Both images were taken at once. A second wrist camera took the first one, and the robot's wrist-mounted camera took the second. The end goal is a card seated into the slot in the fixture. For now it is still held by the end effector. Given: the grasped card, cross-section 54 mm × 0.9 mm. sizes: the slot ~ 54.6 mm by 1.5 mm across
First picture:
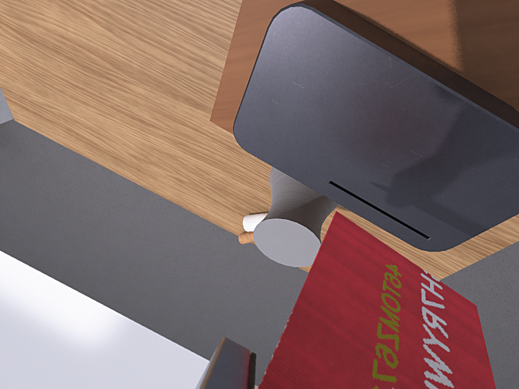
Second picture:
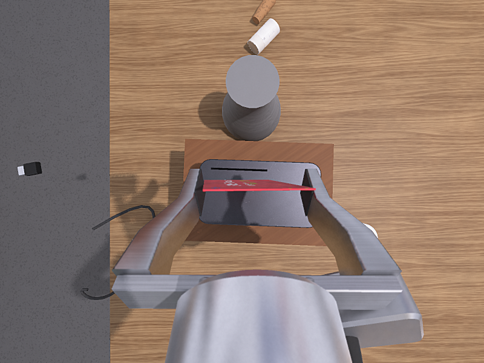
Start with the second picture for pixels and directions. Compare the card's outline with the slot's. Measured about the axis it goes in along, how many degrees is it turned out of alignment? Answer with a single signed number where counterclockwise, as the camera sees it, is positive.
+2.1 degrees
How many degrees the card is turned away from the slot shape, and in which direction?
2.1° counterclockwise
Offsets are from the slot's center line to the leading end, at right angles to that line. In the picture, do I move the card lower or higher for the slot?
Move it higher in the picture.
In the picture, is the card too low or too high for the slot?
It's too low in the picture.
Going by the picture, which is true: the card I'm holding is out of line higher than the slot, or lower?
lower
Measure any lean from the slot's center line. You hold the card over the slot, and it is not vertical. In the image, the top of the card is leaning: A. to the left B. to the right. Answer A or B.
B
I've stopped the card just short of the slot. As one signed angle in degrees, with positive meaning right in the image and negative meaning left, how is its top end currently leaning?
10.2°
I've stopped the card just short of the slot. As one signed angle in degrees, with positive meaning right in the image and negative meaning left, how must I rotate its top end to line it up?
-10.2°
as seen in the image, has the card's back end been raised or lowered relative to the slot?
it's been lowered.
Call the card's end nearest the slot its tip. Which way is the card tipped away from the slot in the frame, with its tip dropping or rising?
rising
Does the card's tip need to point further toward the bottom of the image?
Yes
